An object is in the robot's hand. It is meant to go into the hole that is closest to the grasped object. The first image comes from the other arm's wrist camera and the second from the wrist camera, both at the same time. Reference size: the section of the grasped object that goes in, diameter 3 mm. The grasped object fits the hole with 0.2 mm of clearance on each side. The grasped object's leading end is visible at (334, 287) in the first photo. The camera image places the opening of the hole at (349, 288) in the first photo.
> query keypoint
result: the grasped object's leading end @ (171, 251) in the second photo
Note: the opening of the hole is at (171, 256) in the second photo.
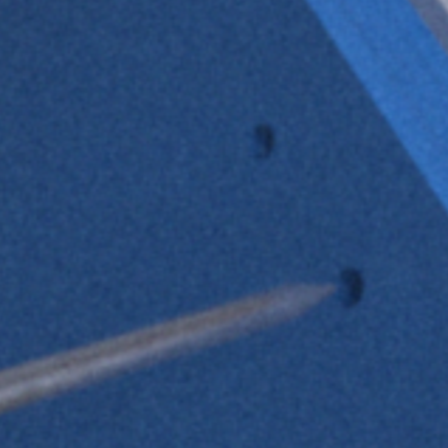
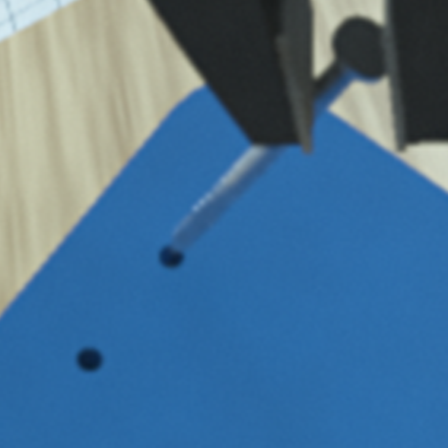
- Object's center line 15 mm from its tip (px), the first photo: (179, 336)
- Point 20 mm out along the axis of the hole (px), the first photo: (154, 277)
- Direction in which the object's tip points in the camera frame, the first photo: [0.67, -0.12, 0.73]
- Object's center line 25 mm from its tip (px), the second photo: (242, 177)
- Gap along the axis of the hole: 2 mm
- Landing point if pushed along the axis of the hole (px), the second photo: (171, 256)
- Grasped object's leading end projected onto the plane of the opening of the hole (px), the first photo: (349, 288)

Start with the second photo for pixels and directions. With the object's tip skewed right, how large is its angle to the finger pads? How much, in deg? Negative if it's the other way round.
-31

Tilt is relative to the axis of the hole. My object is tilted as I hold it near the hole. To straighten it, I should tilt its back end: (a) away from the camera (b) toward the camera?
a

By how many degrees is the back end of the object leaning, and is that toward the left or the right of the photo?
17°, toward the right.

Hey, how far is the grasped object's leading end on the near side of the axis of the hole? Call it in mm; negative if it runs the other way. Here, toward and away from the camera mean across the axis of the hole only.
0

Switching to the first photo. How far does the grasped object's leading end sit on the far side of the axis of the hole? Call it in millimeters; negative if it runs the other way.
0

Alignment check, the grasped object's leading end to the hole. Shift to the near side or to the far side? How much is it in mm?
0 mm
